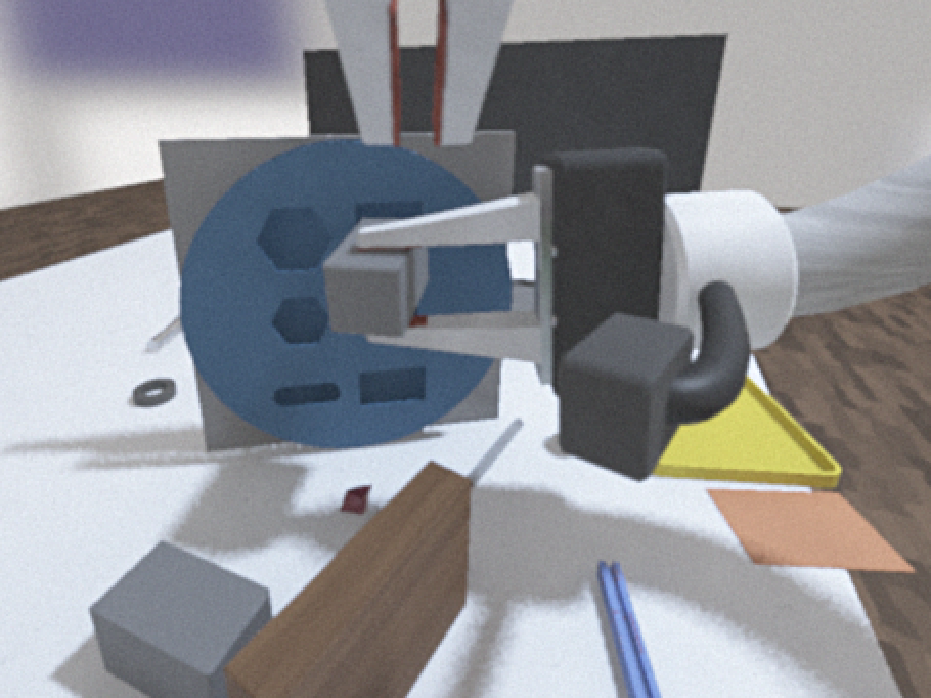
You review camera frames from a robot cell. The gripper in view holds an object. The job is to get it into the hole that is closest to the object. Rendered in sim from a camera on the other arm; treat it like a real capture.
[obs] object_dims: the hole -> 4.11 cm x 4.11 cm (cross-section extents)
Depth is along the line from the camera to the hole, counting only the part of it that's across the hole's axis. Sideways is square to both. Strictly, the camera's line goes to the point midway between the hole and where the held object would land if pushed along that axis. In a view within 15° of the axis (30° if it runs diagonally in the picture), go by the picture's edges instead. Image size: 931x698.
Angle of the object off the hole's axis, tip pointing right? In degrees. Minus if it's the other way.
23

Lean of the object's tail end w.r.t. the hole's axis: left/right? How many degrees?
Left, 23°

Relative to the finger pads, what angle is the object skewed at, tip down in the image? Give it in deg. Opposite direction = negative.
-9

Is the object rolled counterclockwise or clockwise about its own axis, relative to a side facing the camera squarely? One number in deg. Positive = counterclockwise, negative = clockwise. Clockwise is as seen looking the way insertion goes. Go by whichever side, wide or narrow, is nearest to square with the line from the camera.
32

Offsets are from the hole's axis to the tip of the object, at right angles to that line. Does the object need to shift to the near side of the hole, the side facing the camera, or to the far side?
near

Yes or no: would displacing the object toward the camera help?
Yes

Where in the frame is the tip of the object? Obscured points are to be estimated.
(396, 248)

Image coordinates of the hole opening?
(390, 235)

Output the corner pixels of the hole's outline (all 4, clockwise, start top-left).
(355, 203), (423, 200), (423, 264), (357, 269)

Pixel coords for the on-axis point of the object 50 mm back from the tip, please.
(372, 287)

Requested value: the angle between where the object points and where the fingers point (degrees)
99°

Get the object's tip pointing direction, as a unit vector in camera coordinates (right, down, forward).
[0.22, -0.41, 0.88]

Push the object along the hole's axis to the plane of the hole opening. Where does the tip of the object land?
(393, 240)

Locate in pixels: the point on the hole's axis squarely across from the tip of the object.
(393, 242)
